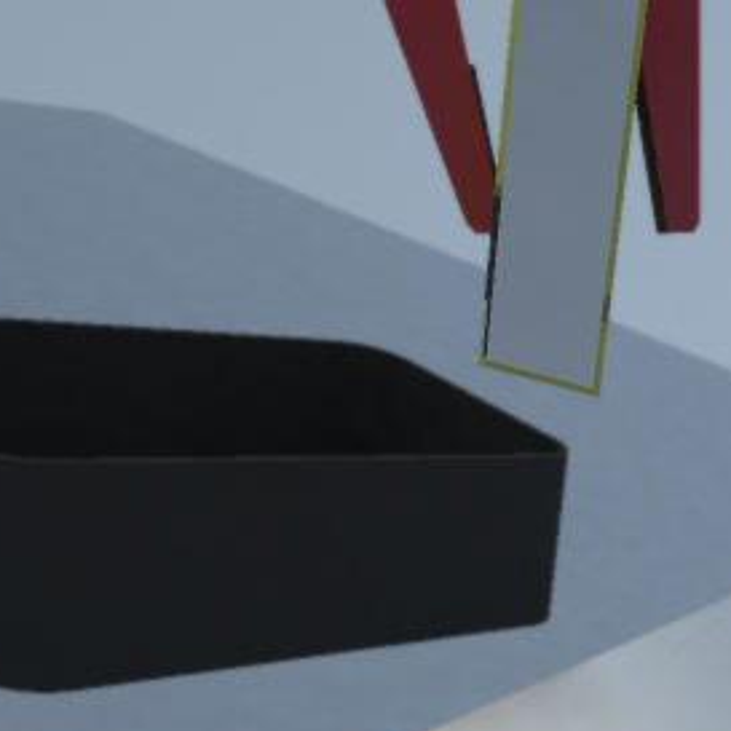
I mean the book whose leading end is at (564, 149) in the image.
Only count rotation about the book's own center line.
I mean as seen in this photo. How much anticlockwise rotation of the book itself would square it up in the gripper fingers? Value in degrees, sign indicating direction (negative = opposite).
18
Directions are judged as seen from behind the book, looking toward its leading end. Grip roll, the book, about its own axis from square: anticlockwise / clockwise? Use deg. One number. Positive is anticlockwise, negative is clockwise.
18
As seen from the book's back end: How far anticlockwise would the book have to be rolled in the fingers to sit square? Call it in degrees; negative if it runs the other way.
-18
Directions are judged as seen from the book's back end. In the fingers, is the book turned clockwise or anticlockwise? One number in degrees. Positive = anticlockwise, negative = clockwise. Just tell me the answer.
18
